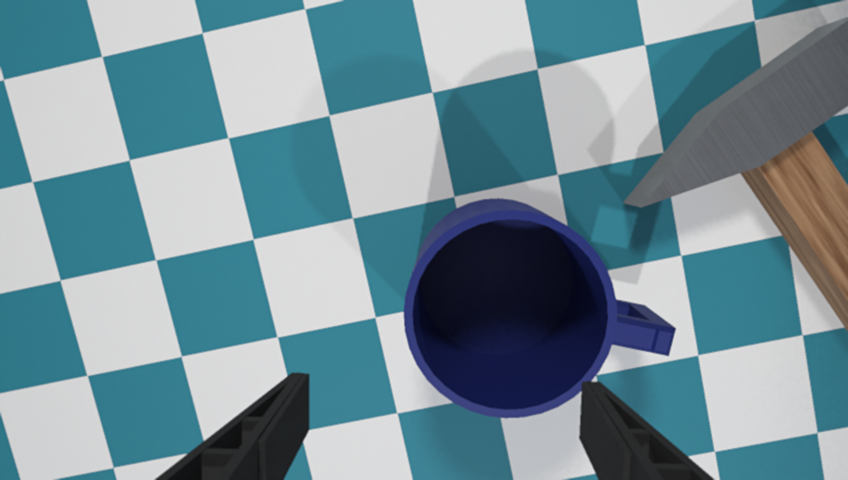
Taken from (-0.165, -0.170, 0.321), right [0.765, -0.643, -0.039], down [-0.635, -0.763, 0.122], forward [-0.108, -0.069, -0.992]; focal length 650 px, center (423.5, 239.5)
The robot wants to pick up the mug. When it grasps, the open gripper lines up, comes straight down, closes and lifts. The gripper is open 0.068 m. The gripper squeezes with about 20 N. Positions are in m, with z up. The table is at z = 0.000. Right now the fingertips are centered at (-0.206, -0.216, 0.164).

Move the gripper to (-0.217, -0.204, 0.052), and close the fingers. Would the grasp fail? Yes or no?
No

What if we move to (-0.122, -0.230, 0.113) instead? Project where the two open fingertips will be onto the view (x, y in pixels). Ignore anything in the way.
(567, 213) and (784, 217)

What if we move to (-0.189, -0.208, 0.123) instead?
(360, 300) and (579, 305)

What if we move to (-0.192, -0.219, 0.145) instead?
(368, 354) and (612, 361)
